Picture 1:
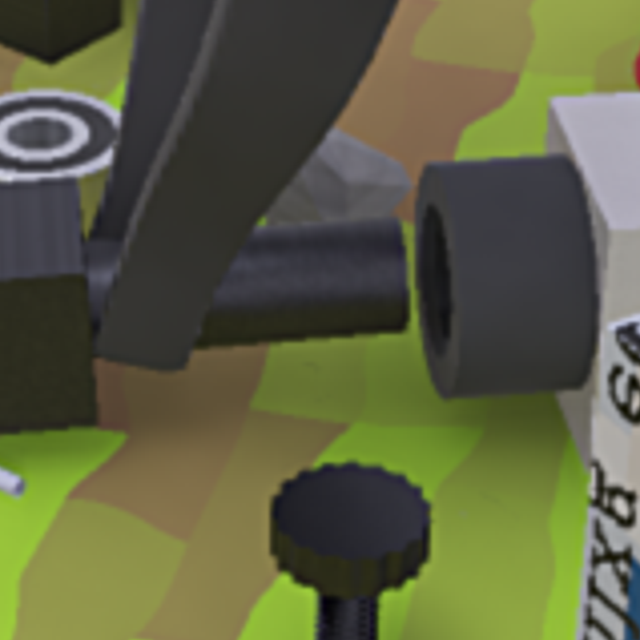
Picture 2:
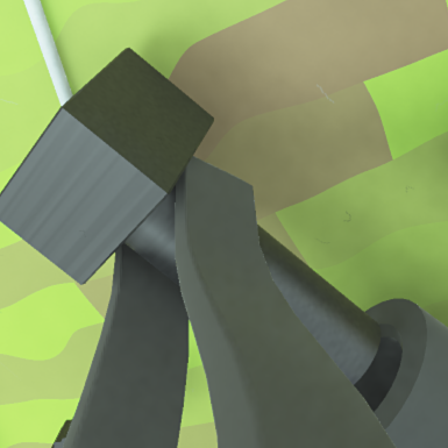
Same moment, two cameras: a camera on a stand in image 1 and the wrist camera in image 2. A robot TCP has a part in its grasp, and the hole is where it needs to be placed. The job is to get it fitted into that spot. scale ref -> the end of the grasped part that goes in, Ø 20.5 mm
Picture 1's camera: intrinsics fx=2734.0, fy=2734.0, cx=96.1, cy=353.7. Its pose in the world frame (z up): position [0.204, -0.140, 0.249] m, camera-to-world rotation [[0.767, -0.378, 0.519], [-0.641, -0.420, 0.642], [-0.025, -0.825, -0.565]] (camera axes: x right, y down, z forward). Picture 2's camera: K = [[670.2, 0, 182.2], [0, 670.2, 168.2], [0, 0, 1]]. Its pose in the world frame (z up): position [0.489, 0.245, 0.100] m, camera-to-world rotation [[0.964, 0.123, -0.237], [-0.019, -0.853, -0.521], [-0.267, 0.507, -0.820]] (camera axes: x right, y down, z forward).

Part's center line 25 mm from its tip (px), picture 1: [256, 285]
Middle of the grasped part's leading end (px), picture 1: [401, 273]
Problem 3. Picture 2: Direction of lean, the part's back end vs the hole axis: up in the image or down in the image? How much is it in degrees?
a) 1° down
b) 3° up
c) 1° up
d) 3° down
b
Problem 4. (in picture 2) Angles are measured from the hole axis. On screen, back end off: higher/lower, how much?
Higher, 3°
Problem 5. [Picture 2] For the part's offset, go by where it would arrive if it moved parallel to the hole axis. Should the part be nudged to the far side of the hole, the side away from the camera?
Yes
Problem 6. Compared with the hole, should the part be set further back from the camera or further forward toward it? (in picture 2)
Further back
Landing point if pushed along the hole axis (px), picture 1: [433, 271]
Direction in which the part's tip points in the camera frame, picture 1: [1.00, -0.08, 0.01]
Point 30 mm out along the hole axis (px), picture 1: [262, 293]
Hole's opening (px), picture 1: [435, 281]
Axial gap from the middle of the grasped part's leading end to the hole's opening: 5.5 mm
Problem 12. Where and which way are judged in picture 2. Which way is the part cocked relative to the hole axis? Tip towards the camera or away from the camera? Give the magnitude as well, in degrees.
0°
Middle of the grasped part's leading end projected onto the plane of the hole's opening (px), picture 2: [366, 372]
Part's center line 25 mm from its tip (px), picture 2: [257, 286]
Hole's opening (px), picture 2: [357, 377]
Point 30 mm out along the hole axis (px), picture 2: [248, 299]
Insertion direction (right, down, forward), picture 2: [0.80, 0.59, 0.10]
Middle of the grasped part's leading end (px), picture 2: [346, 358]
